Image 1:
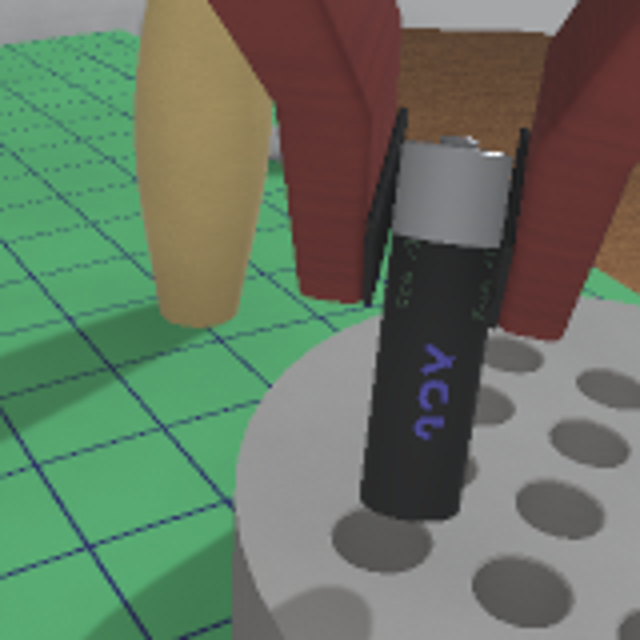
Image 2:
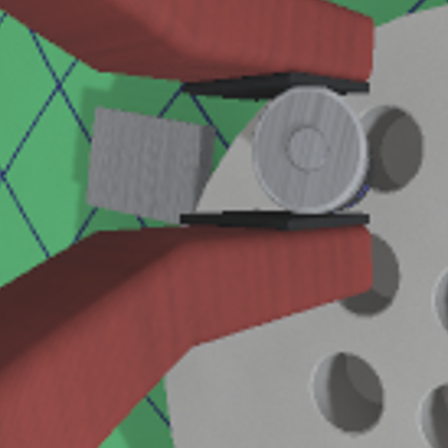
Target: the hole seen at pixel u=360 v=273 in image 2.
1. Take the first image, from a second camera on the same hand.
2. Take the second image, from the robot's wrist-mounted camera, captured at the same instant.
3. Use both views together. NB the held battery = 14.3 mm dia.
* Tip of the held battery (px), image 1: (409, 505)
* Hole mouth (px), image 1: (522, 589)
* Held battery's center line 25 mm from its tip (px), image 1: (433, 331)
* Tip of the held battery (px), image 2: (336, 167)
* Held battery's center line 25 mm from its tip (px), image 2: (324, 160)
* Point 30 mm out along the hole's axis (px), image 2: (300, 297)
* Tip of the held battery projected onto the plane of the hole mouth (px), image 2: (357, 168)
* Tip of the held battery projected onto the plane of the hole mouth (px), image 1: (398, 565)

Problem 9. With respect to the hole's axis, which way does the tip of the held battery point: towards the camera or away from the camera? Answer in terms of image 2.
Away

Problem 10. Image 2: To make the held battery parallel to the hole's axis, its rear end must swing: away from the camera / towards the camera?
Away

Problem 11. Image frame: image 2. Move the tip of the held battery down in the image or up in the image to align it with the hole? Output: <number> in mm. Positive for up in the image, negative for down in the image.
-18.7

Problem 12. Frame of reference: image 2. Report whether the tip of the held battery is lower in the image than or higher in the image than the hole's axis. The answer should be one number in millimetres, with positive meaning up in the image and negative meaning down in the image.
18.7

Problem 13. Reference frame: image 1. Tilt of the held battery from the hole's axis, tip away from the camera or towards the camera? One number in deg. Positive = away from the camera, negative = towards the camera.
-17

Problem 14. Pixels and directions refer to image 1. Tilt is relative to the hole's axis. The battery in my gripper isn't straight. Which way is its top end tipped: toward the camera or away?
Away from the camera.

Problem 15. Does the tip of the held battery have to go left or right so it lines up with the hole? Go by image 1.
Right
